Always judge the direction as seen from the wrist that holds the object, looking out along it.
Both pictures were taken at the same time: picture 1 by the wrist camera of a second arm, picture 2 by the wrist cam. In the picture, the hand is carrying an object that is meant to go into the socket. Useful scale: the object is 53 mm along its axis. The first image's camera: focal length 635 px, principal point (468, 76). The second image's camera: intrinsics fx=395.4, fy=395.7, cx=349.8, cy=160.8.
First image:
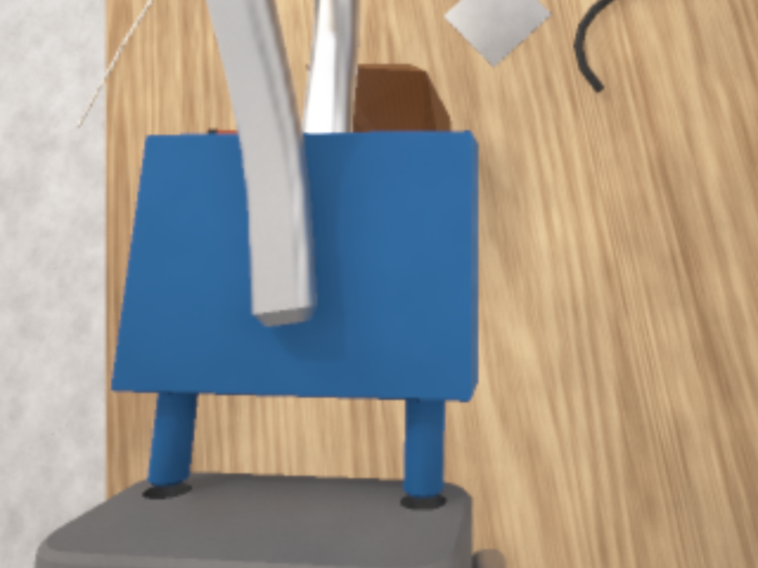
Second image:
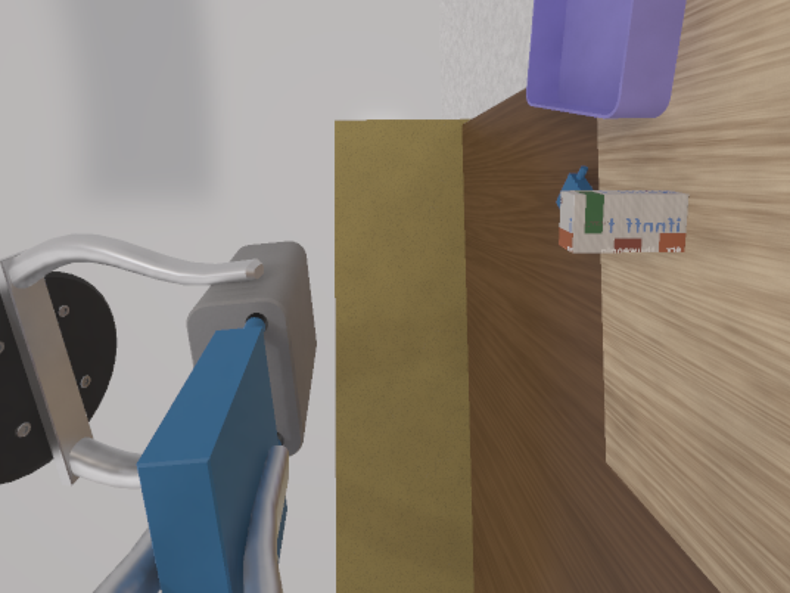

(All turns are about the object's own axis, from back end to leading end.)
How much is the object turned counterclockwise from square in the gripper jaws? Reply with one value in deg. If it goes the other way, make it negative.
5

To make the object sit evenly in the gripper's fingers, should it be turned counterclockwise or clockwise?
Clockwise
